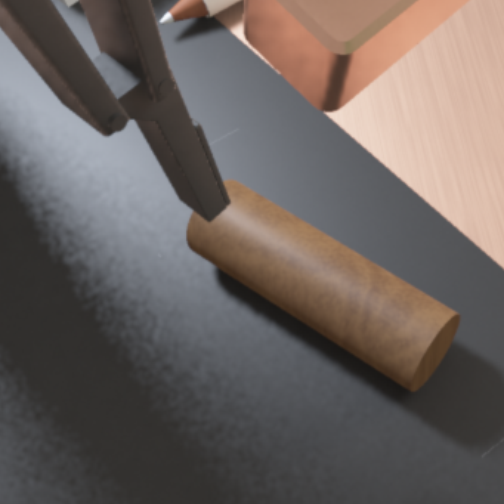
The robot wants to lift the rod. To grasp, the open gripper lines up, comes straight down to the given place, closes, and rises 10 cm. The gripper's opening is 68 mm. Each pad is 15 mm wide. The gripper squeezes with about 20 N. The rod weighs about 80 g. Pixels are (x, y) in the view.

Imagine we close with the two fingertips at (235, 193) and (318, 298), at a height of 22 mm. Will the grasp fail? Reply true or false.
true
